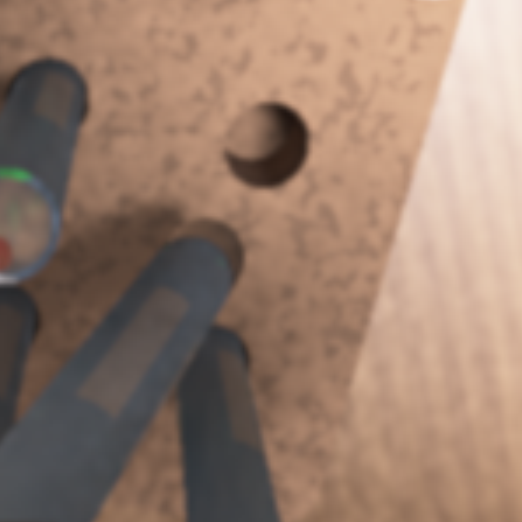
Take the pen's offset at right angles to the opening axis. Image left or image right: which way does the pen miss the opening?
Image left
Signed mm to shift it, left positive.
-7.1 mm
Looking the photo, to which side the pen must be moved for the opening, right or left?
Right
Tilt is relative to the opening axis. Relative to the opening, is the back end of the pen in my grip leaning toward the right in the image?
No
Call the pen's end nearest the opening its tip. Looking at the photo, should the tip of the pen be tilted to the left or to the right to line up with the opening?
To the left.
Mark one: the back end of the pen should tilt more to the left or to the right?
right
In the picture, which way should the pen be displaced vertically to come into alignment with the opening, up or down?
Up
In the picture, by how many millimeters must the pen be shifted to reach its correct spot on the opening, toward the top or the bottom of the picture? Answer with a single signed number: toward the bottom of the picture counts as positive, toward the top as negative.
-8.2 mm
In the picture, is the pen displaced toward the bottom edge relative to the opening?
Yes
